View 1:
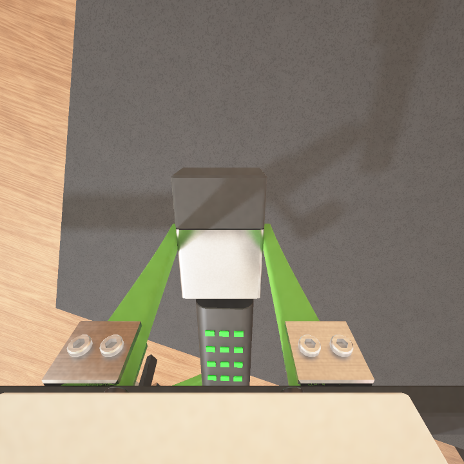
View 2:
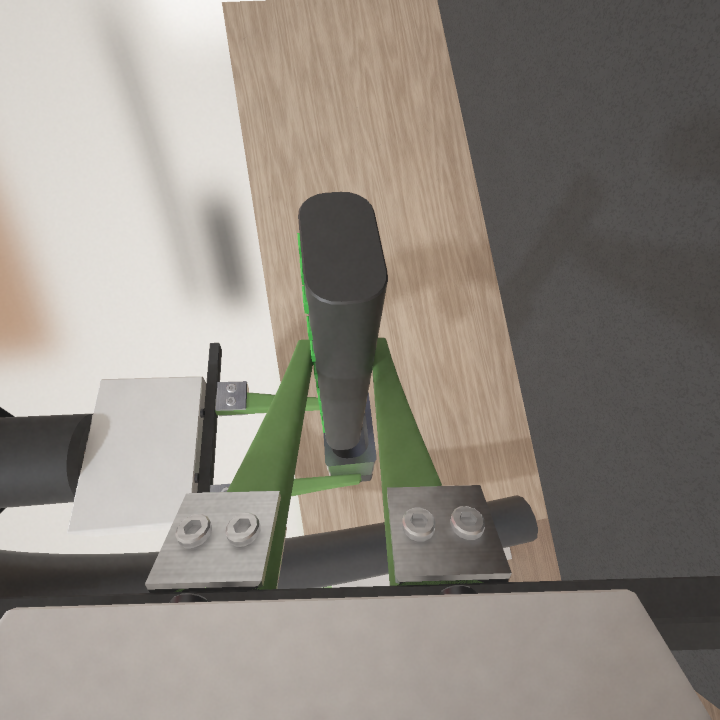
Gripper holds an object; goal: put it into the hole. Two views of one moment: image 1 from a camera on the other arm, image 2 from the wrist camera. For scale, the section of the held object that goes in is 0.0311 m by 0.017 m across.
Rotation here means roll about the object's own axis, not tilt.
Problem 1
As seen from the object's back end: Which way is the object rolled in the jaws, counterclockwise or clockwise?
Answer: counterclockwise
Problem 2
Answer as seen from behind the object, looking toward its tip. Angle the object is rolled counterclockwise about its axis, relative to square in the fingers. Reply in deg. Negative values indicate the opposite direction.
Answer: +6
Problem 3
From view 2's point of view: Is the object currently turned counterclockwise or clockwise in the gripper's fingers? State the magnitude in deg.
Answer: counterclockwise, 6°
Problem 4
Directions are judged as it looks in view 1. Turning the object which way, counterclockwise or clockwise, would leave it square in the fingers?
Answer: counterclockwise
